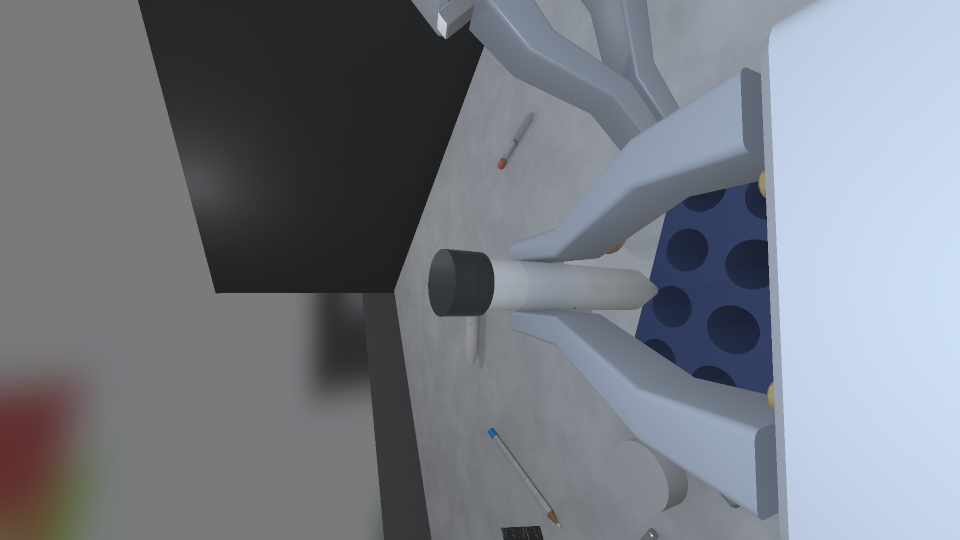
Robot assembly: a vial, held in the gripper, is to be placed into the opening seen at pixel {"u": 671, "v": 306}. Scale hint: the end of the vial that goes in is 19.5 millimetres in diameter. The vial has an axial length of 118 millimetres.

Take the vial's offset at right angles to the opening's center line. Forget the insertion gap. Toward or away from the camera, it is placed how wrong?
Too far away from the camera
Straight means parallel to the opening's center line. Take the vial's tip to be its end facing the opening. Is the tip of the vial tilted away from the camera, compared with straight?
Yes
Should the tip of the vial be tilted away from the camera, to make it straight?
No
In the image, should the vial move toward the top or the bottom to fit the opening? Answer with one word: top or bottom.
bottom
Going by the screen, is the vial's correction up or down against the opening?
The correction is down on the screen.
